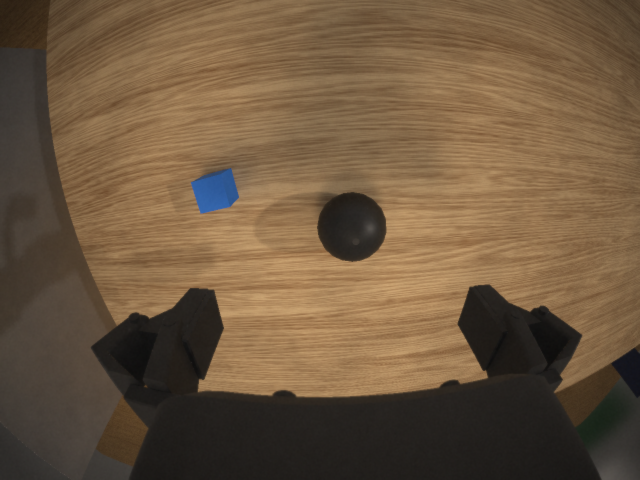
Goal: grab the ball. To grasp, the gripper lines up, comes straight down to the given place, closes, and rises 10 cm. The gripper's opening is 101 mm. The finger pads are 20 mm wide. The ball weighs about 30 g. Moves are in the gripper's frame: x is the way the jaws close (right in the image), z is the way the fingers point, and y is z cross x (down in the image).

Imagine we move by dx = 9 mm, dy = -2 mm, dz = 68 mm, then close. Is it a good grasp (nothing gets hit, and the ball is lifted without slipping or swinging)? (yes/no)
no

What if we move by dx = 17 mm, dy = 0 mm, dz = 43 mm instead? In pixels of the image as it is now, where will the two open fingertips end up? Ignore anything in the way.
(275, 259) and (457, 257)

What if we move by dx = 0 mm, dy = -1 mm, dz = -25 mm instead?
(198, 351) and (489, 343)

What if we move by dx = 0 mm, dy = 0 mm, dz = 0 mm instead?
(219, 309) and (462, 305)

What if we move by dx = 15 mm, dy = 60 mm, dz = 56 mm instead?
(281, 327) and (426, 323)

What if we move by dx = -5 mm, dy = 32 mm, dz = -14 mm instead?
(216, 383) and (444, 380)

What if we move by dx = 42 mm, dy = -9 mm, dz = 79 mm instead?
(321, 218) and (467, 220)

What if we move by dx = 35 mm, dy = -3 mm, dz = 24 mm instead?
(307, 274) and (500, 269)
